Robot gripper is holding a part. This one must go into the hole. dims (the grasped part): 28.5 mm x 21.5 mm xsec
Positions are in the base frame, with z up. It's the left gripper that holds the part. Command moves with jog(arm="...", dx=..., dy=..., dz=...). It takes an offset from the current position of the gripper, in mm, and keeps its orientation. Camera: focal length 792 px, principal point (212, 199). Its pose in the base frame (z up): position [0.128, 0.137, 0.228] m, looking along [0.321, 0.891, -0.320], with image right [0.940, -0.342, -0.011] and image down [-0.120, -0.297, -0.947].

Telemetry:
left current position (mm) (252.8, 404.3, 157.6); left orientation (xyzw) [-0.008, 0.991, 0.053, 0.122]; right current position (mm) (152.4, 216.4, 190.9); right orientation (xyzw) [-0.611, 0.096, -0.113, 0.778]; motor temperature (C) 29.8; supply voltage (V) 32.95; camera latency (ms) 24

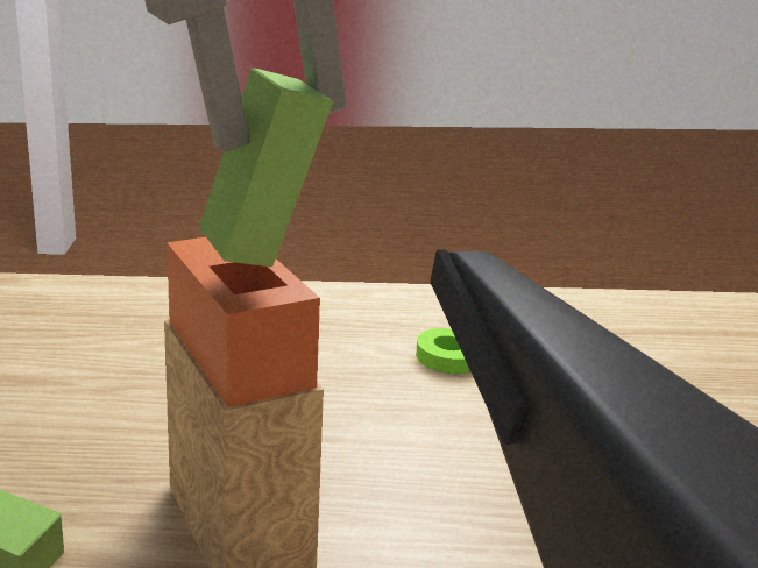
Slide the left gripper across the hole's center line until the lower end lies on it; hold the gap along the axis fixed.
jog(arm="left", dx=6.4, dy=2.3, dz=0.0)

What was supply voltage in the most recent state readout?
32.95 V
